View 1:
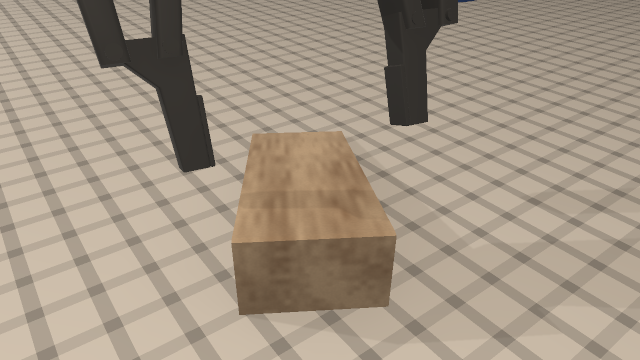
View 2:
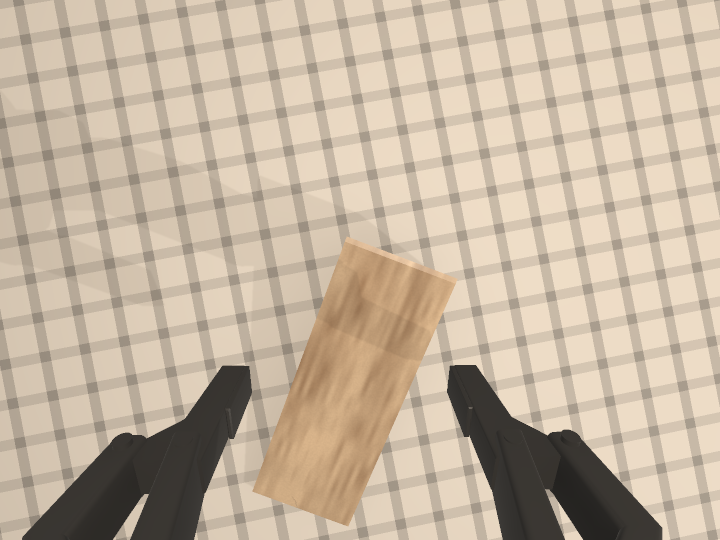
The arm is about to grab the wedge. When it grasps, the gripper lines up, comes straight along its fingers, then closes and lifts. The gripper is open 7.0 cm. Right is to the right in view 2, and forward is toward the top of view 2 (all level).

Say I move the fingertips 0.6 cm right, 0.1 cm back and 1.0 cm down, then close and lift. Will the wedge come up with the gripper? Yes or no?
No
